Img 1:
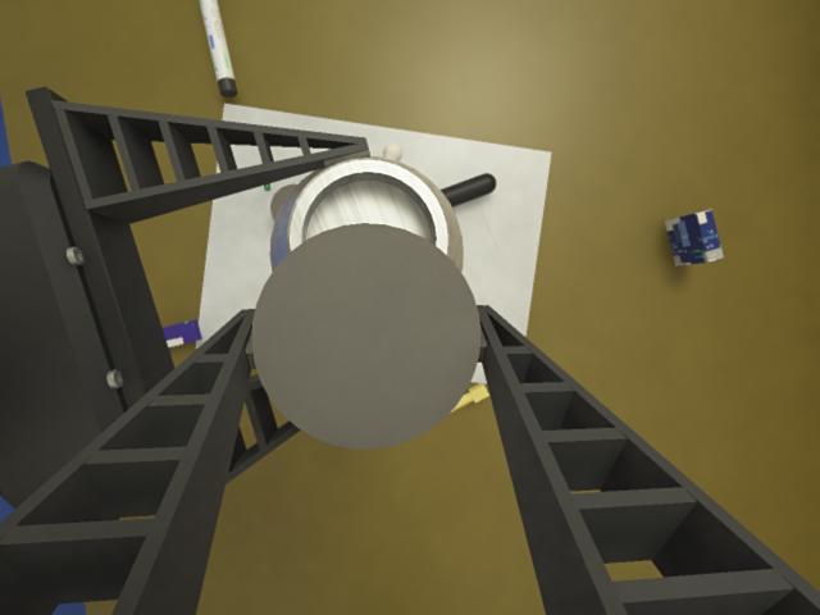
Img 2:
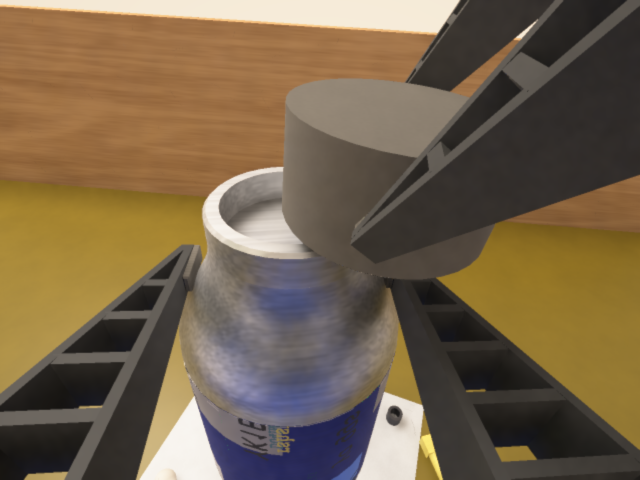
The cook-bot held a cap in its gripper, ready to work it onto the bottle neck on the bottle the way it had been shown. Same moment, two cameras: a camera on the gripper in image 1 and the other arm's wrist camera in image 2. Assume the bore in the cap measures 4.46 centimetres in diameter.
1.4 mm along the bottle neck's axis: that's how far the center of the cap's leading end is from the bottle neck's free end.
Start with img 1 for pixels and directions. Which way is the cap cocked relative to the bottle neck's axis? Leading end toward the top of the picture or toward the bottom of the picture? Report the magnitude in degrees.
up, 3 deg
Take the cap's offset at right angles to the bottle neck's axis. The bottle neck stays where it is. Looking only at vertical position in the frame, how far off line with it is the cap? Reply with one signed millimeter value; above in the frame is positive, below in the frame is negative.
-22 mm
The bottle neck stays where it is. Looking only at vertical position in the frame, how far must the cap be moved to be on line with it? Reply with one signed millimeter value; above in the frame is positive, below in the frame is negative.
+22 mm
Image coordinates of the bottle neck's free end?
[370, 239]
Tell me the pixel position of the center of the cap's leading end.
[368, 325]
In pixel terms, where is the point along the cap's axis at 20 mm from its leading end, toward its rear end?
[368, 335]
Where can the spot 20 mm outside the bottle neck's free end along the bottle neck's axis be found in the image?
[371, 227]
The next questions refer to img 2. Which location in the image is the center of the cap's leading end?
[381, 210]
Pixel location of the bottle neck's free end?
[291, 201]
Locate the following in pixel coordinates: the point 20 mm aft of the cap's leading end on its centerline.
[401, 128]
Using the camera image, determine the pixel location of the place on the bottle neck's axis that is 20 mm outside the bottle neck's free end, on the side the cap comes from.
[291, 121]
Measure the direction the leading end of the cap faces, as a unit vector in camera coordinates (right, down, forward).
[-0.10, 0.79, 0.60]
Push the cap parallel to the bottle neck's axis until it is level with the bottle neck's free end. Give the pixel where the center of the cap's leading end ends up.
[380, 215]
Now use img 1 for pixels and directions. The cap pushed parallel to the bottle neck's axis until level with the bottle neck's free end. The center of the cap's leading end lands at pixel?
[368, 324]
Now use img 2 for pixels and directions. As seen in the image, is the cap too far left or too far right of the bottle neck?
Too far right
